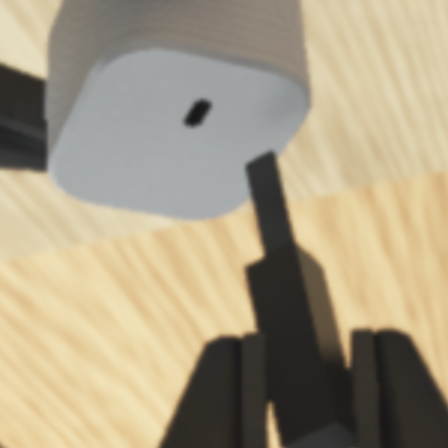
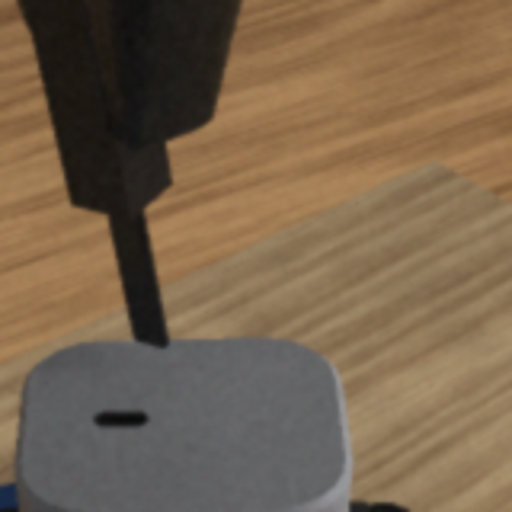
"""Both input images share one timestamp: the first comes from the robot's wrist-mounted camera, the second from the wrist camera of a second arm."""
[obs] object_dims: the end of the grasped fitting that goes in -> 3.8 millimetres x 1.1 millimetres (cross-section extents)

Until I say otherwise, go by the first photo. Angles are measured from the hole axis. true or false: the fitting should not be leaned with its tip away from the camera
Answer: true
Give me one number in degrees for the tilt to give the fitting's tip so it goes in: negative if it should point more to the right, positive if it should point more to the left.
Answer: -5.1°
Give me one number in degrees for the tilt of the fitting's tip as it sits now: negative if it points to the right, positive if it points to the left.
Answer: +5.1°
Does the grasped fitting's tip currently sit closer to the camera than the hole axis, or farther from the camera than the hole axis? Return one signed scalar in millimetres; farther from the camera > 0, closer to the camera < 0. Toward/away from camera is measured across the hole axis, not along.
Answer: 5.7
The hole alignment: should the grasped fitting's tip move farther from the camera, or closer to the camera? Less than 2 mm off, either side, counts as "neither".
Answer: Closer
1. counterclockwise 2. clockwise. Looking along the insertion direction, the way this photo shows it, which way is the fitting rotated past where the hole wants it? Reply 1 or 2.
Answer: 2
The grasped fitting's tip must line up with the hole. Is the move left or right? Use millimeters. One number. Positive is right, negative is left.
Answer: -6.0
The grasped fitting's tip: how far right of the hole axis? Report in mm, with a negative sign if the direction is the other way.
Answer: 6.0
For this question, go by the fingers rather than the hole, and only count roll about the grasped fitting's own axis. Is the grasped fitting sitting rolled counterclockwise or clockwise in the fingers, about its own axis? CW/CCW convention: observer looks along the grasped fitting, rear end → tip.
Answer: Counterclockwise
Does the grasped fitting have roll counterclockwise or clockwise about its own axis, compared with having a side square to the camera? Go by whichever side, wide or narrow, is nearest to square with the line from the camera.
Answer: Counterclockwise
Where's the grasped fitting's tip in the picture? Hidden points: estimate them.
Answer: (260,159)
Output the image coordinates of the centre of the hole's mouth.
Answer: (197,113)
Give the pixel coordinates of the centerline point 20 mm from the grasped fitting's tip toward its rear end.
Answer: (293,311)
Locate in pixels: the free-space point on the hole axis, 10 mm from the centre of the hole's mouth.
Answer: (203,195)
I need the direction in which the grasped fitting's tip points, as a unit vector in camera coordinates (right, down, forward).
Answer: [-0.19, -0.82, 0.55]
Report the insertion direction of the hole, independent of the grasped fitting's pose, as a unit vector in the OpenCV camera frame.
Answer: [-0.10, -0.88, 0.46]
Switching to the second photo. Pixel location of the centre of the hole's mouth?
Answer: (120,419)
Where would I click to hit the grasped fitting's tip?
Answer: (151,341)
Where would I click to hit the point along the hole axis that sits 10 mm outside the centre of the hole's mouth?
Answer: (115,323)
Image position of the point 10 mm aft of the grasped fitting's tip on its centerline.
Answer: (131,242)
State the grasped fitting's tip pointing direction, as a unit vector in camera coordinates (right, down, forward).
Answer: [0.15, 0.69, 0.71]
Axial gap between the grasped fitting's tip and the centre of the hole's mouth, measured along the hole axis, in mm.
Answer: 2.0 mm
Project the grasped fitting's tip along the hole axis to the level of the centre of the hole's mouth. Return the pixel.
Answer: (152,359)
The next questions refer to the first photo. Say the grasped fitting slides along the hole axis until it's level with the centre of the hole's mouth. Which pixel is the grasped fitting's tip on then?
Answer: (258,143)
